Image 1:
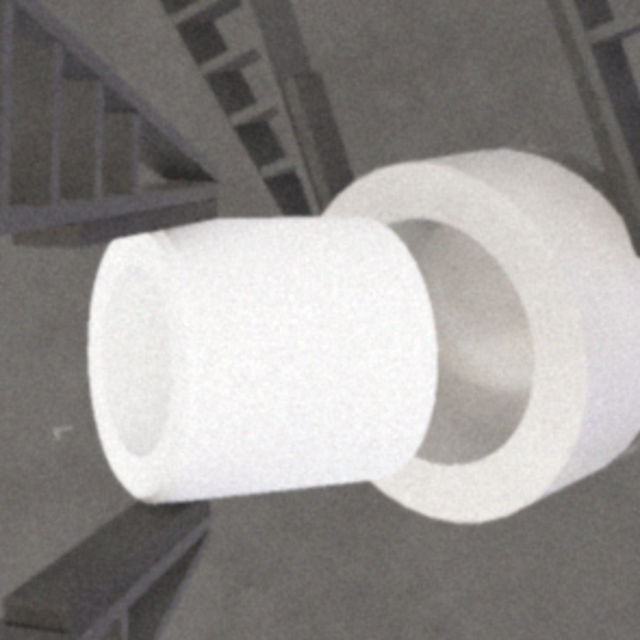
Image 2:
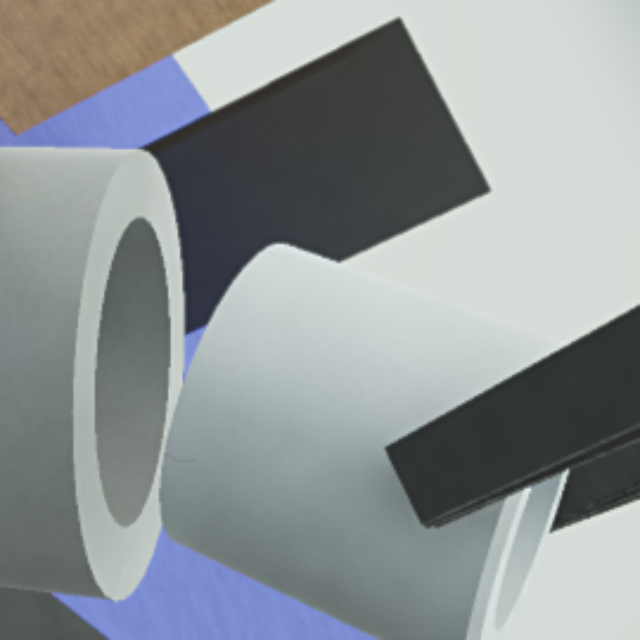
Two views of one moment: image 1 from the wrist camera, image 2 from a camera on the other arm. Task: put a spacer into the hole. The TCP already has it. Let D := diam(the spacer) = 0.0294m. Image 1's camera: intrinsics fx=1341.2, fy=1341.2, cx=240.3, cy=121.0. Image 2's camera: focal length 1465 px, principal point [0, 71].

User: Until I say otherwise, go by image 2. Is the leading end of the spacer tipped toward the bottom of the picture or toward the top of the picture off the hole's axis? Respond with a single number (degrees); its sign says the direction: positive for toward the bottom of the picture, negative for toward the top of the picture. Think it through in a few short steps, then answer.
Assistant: Leading end at [235, 392]
20 mm back along its center line: [443, 478]
If it were straight, that would be at [457, 410]
The difference has a component of 68.8 px toward the bottom of the picture
At about 11.64 px/mm, that's 68.8 / 11.64 = 5.9 mm
Its back end leans asin(5.9 / 20) = 17° that way, so its leading end points toward the top of the picture
Final answer: -17
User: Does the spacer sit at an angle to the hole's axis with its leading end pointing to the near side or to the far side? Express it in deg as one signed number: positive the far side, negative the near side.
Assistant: +8
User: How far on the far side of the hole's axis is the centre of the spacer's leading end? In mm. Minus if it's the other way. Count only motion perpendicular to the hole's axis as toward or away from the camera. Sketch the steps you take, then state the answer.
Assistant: Image 2: leading end at [235, 392], hole at [136, 369]
Image 1: leading end at [362, 346], hole at [428, 341]
Let g be the gap along the axis, d the offset away from image 2's camera, and s the offset downward in image 2
s ≈ 1.5 mm
In image 2 it looks 9.4 mm out along the axis: 0.97 g + 0.24 d = 9.4
In image 1 it looks -1.8 mm across the axis (down is positive): 0.97 d - 0.23 s = -1.8
Solving: g = 10.1 mm, d = -1.5 mm
Final answer: -1.5
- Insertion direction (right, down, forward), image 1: [0.71, -0.08, 0.70]
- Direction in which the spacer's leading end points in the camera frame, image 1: [0.89, 0.02, 0.45]
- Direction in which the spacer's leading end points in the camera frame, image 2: [-0.83, -0.26, 0.50]
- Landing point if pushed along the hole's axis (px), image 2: [131, 384]
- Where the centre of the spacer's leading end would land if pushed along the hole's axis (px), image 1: [416, 329]
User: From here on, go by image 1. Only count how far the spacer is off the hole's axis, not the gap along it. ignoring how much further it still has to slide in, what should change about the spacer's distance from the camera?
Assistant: make it closer
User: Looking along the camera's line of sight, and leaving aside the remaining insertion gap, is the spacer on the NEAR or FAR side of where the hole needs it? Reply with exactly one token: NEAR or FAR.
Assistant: FAR
